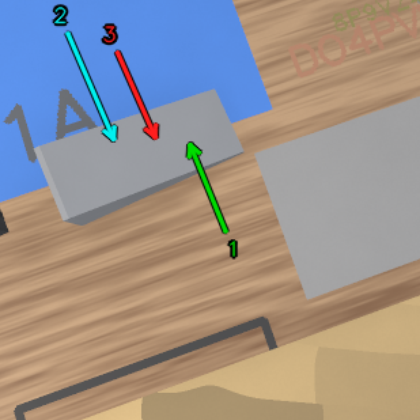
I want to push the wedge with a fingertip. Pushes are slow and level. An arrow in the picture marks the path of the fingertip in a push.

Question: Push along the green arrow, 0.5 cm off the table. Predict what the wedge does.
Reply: It slides, and turns counterclockwise by about 25° (seen from above).
